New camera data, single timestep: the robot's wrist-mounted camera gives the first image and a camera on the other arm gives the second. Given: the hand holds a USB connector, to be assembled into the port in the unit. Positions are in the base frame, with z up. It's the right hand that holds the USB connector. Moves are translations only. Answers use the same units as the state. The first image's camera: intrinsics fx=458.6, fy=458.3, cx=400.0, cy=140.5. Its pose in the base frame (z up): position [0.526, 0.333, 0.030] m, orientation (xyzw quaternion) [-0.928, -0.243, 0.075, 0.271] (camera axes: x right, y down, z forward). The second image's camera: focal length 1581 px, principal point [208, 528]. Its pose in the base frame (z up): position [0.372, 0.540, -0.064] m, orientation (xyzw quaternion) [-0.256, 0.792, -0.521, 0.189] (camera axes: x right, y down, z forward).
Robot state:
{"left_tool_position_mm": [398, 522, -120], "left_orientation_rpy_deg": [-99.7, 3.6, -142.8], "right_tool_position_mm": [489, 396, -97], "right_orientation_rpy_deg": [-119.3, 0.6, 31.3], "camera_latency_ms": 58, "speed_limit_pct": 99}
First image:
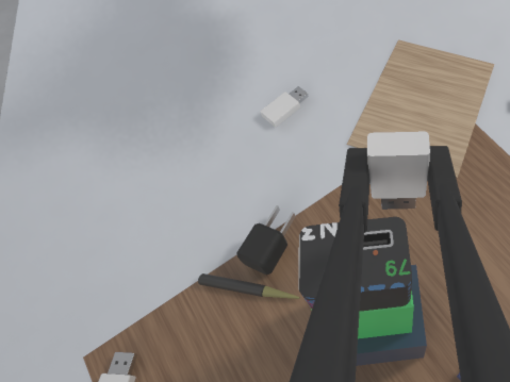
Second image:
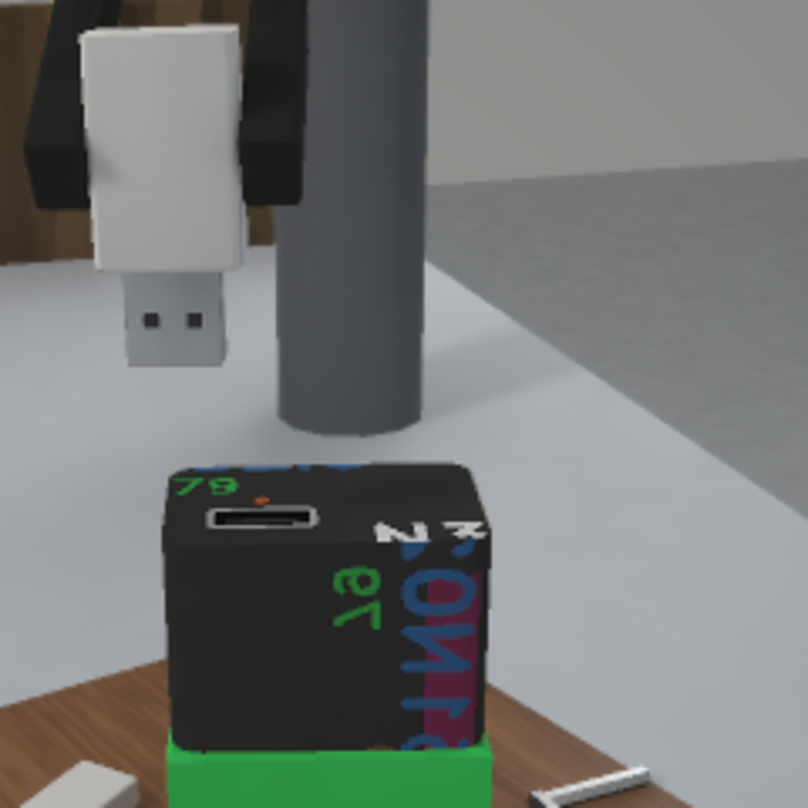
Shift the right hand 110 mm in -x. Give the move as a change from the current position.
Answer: [-110, 0, 0]
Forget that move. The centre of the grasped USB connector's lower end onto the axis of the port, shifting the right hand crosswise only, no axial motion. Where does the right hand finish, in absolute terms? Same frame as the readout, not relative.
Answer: [483, 387, -97]
